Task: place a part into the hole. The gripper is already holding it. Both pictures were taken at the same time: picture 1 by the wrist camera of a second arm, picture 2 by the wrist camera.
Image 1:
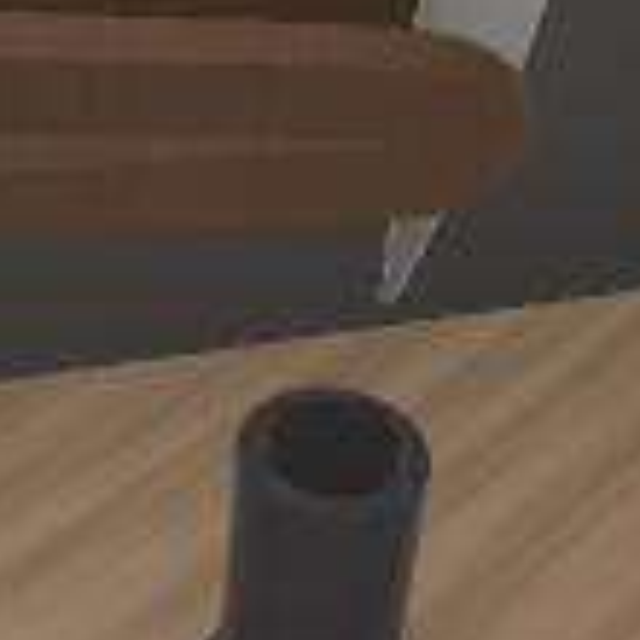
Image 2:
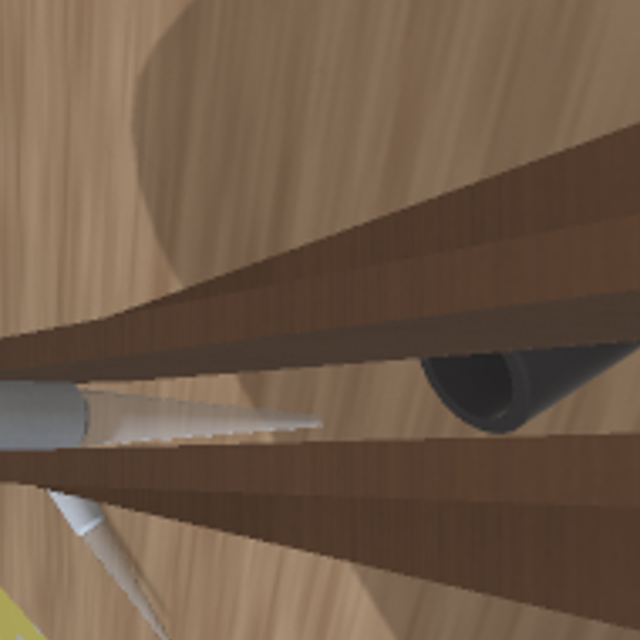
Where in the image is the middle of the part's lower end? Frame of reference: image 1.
[388, 297]
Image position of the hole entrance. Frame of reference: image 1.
[333, 447]
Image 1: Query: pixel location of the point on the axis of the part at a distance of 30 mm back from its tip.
[454, 87]
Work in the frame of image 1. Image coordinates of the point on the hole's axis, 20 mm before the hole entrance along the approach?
[357, 244]
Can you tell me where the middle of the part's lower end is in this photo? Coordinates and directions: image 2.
[319, 421]
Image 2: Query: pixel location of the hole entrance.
[469, 368]
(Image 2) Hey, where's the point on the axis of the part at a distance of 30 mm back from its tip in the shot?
[50, 417]
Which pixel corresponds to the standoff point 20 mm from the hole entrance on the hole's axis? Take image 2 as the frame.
[324, 460]
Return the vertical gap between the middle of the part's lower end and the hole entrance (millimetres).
17 mm
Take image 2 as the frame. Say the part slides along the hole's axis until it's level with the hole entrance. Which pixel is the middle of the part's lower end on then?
[444, 343]
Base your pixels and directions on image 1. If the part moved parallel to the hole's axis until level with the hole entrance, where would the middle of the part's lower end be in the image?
[365, 473]
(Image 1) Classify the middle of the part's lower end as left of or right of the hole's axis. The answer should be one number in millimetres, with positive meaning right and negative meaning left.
3
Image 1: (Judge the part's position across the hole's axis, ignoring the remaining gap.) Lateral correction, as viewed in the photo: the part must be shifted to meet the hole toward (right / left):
Left
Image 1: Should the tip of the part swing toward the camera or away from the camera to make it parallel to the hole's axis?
toward
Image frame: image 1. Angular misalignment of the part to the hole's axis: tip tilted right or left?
left
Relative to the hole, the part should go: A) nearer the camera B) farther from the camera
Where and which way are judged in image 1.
B
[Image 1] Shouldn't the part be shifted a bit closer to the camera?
No
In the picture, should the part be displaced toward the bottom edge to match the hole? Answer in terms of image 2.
Yes
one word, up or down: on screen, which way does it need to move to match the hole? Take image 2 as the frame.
down
